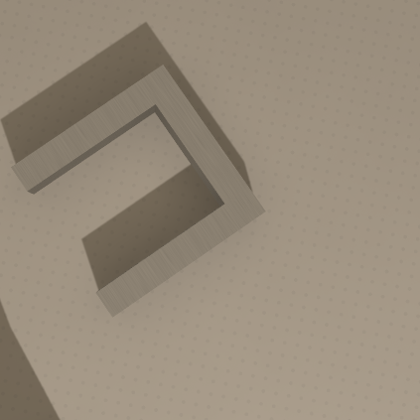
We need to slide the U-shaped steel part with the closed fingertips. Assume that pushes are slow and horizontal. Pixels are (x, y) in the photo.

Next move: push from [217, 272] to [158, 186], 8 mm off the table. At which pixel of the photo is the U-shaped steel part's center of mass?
[153, 180]

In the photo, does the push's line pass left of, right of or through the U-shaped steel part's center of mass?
Through it

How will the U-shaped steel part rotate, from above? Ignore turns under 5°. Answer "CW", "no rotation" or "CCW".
no rotation
